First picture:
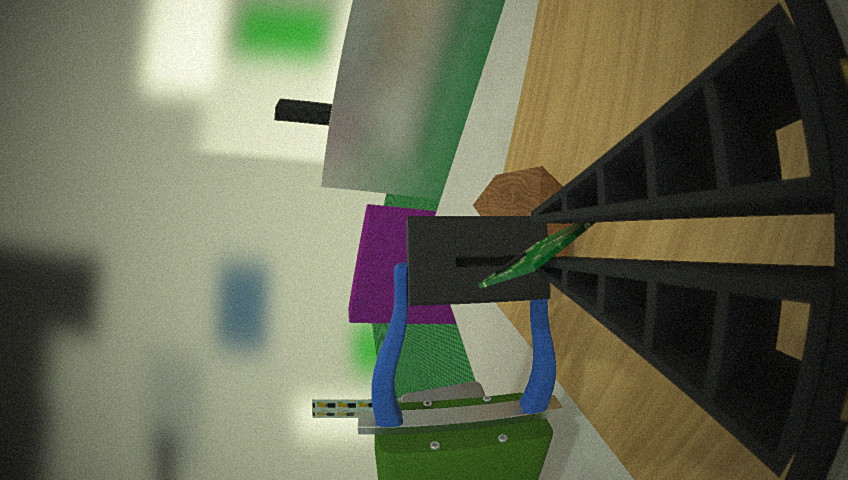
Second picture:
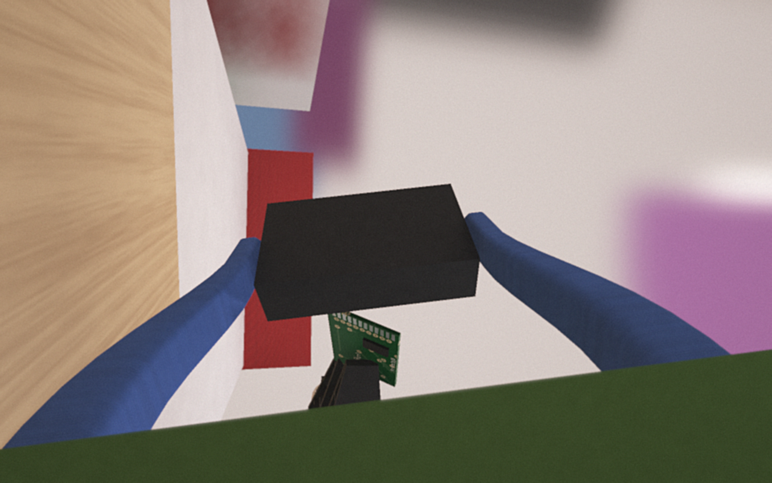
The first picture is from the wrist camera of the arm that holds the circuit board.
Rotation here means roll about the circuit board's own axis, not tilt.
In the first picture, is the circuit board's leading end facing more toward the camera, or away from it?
Away
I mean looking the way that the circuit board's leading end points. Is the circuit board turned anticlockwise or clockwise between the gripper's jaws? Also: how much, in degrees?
31° anticlockwise
